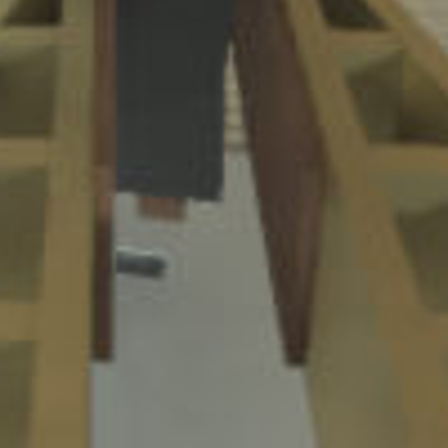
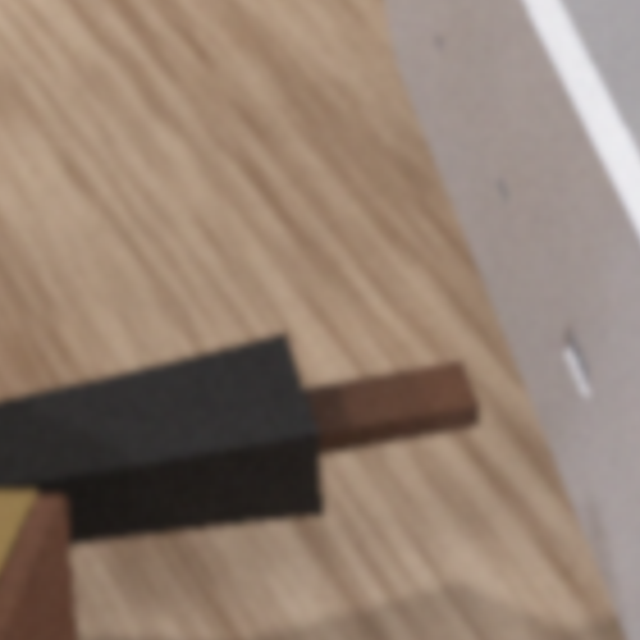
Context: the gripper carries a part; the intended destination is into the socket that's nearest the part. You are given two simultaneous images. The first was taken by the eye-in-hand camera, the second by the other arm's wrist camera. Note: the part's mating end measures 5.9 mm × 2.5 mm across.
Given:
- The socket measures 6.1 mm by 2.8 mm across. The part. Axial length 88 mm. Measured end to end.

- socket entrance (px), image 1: [139, 264]
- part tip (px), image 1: [160, 210]
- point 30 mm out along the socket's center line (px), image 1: [147, 155]
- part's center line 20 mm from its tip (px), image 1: [165, 132]
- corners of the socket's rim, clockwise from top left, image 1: [116, 249], [165, 256], [163, 278], [114, 271]
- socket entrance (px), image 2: [576, 359]
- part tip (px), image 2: [470, 393]
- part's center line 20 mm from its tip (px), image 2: [236, 435]
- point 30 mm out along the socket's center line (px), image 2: [218, 419]
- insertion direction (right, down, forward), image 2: [0.98, -0.17, 0.14]
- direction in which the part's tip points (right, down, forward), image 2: [0.97, -0.18, 0.15]
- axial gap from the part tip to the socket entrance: 9 mm
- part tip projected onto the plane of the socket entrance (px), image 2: [568, 376]
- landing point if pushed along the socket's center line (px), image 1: [158, 238]
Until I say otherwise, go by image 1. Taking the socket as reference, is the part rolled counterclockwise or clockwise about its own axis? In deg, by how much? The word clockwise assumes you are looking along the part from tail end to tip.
1° counterclockwise
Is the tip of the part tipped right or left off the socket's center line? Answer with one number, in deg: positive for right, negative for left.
1
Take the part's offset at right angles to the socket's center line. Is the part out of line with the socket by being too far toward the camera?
No
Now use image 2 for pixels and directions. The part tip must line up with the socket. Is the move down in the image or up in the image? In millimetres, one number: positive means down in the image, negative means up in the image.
-1
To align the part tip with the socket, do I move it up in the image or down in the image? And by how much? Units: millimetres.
1 mm up
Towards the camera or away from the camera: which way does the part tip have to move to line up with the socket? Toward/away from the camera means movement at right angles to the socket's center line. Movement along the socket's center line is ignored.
towards
